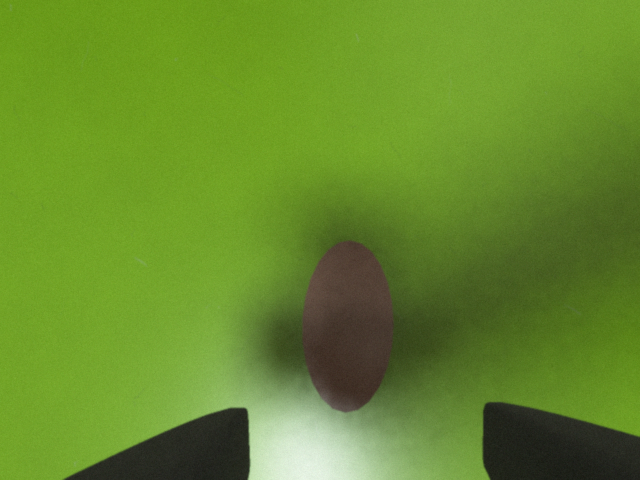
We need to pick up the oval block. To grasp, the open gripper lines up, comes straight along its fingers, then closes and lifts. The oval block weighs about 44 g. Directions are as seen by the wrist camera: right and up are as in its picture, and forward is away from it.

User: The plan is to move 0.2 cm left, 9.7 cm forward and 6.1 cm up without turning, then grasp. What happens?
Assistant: The fingers miss it, and close on air.

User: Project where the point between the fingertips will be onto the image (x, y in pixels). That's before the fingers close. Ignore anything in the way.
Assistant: (339, 214)
